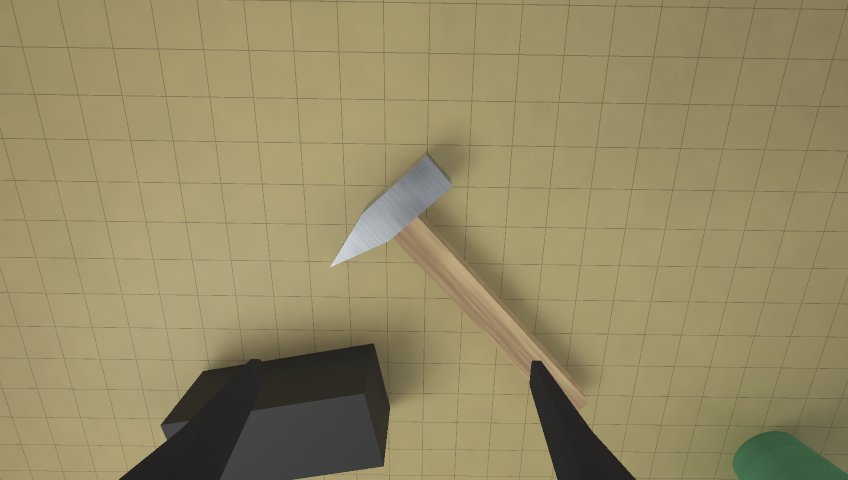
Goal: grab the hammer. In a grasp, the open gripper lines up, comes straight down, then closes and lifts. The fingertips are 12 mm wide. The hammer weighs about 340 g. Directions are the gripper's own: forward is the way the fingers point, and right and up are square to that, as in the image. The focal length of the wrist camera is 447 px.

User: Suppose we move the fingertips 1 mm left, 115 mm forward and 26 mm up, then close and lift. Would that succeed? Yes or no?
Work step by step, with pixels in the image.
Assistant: Open fingertips: (320, 222) and (489, 223)
Their height above the table: 20 mm
Way in: clear.
The fingers overlap it by 4 mm from their tips.
Width at the pads: 39 mm
Once gripped, the pads press on it about 5° from head-on.
Weight: about 340 g
Center of mass: (407, 221), 15 mm horizontally from the middle of where it's gripped
The pads can hold that.
Answer: Yes

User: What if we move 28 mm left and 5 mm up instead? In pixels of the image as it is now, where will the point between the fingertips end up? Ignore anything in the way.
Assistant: (321, 359)

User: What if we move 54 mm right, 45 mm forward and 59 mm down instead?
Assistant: (507, 417)

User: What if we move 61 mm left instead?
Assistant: (238, 370)
